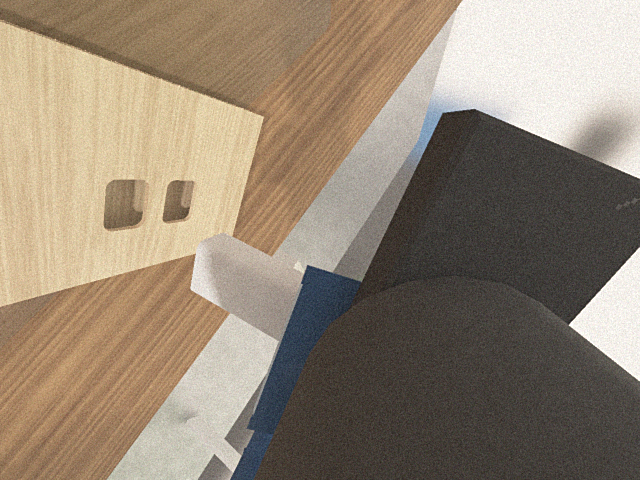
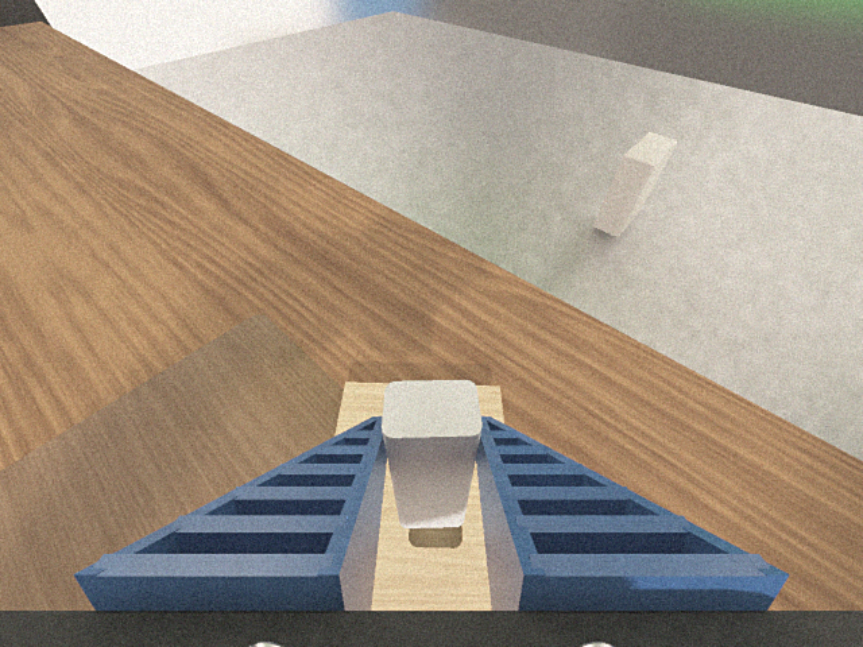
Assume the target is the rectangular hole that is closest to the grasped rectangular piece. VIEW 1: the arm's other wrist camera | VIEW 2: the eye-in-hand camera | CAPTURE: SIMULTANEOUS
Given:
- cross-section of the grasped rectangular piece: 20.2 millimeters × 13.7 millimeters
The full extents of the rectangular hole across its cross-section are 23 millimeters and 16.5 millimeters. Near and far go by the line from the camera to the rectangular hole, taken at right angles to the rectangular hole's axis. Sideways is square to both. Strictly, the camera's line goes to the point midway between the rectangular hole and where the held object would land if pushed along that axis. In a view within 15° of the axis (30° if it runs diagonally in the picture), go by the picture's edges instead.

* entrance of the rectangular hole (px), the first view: (127, 205)
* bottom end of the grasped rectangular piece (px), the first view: (208, 261)
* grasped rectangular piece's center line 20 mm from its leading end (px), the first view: (256, 287)
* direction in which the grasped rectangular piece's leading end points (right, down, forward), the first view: [-0.88, -0.42, 0.20]
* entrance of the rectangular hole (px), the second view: (435, 525)
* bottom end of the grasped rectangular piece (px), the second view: (431, 503)
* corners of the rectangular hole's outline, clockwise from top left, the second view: (410, 503), (461, 505), (462, 548), (407, 547)
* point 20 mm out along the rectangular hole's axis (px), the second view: (436, 516)
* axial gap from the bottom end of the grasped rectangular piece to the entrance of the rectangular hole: 51 mm
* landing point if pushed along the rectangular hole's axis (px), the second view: (429, 530)
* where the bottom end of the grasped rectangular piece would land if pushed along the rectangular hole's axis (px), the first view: (122, 200)
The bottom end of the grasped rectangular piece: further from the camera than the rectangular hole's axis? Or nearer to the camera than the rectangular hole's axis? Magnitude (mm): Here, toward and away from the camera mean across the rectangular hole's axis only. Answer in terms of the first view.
nearer, 3 mm
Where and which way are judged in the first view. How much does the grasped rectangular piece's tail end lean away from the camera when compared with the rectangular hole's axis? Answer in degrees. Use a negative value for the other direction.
+4.9
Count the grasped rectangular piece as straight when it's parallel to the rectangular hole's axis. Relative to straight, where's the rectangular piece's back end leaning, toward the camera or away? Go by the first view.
It's leaning away from the camera.
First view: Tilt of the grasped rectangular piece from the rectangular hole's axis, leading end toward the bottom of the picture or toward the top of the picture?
down
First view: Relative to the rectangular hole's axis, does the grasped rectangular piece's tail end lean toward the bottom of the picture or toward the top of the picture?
up
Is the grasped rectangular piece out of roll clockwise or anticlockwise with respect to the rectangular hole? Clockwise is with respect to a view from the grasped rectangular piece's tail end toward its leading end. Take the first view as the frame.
anticlockwise
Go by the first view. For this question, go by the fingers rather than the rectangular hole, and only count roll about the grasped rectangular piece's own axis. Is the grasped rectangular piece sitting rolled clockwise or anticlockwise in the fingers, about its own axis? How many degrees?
anticlockwise, 1.5°
